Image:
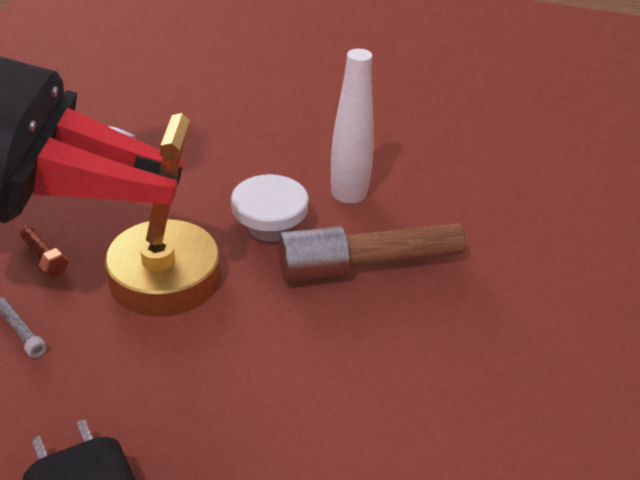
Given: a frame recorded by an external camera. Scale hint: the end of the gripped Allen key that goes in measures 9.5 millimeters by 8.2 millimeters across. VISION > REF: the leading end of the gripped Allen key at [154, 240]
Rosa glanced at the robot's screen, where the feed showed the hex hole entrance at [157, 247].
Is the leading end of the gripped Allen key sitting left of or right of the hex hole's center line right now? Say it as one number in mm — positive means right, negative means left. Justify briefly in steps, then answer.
Tip at [154, 240], hex hole at [157, 247]
Gap along the axis ≈ 6.9 mm
Pushed straight in, it lands at [155, 251]
Its miss has a component of 1.9 px left
Scale that way ≈ 2.02 px/mm
Offset = 1.9 / 2.02 = 0.9 mm
Answer: -0.9
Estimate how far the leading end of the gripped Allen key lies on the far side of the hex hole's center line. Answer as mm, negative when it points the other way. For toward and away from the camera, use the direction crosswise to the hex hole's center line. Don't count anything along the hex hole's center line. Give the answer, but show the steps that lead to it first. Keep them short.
Tip at [154, 240], hex hole at [157, 247]
Gap along the axis ≈ 6.9 mm
Pushed straight in, it lands at [155, 251]
Its miss has a component of 3.6 px closer to the camera
Scale that way ≈ 1.28 px/mm
Offset = 3.6 / 1.28 = 2.8 mm
Answer: -2.8
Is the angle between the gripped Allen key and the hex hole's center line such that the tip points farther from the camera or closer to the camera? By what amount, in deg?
Closer, 1°
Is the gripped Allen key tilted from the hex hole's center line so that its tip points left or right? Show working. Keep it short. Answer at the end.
Tip at [154, 240]
50 mm back along its center line: [172, 156]
If it were straight, that would be at [145, 157]
The difference has a component of 26.4 px right
At about 2.19 px/mm, that's 26.4 / 2.19 = 12.1 mm
Its top leans asin(12.1 / 50) = 14° that way, so its tip points left
Answer: Left
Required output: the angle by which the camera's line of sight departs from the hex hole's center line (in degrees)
50°
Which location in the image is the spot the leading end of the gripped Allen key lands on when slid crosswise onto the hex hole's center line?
[155, 236]
